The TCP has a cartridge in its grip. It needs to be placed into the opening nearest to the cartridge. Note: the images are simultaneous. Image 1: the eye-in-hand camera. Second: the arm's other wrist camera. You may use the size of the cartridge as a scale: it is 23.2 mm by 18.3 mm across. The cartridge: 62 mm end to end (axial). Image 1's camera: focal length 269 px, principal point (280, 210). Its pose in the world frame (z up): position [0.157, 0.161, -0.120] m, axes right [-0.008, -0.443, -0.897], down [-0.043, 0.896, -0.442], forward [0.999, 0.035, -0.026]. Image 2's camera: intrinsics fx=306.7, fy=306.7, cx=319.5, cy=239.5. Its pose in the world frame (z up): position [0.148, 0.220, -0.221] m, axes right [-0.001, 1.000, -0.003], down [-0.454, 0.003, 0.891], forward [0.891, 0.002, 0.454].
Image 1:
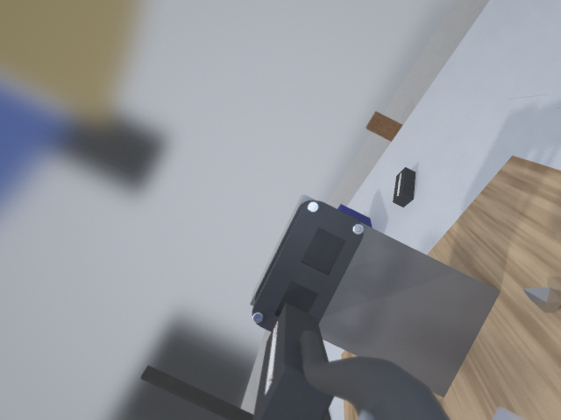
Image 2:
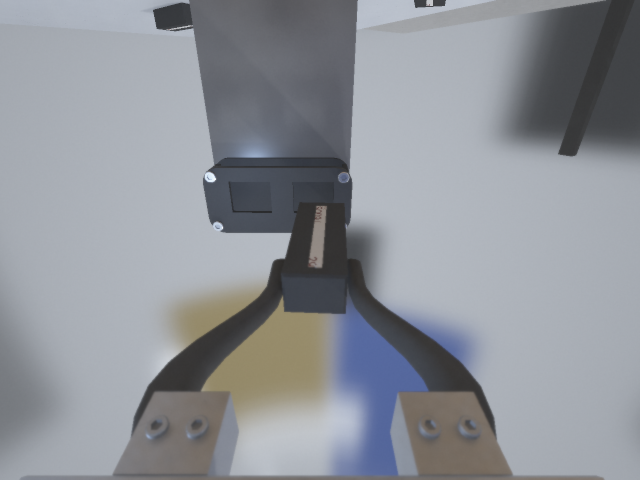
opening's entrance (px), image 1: (296, 304)
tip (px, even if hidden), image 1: (291, 329)
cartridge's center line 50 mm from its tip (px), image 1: (293, 387)
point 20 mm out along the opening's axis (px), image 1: (299, 318)
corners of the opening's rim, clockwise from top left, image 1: (291, 280), (319, 294), (301, 328), (274, 314)
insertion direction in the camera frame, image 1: [-0.01, -0.04, 1.00]
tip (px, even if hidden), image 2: (321, 217)
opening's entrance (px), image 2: (313, 197)
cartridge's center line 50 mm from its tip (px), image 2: (316, 275)
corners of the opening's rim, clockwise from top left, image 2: (292, 181), (334, 182), (333, 212), (293, 212)
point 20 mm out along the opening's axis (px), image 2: (312, 210)
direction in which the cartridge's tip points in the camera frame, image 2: [0.05, -0.51, 0.86]
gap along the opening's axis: 25.1 mm
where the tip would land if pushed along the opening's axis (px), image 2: (321, 201)
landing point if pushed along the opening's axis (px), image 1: (289, 309)
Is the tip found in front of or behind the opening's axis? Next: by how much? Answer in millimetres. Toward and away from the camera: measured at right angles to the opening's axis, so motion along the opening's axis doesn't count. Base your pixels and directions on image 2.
behind, 2.3 mm
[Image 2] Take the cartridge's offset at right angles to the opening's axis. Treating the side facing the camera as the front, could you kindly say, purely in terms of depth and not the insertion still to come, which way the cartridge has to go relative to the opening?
Toward the front
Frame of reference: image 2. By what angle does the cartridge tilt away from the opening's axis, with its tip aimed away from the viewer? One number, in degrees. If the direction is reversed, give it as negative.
-4
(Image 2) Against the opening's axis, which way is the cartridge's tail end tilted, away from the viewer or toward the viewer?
away
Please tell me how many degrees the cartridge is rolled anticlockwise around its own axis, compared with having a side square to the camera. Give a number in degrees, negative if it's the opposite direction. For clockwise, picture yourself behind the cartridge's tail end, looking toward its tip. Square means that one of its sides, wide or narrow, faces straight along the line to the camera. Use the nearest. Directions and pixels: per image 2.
+5
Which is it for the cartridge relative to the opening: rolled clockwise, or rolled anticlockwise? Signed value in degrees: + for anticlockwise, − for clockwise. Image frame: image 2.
0
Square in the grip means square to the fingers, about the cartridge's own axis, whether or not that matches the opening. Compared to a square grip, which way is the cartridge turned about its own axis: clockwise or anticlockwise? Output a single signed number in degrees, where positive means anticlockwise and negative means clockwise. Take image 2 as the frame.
0
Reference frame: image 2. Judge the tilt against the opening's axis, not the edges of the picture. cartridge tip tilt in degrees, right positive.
3
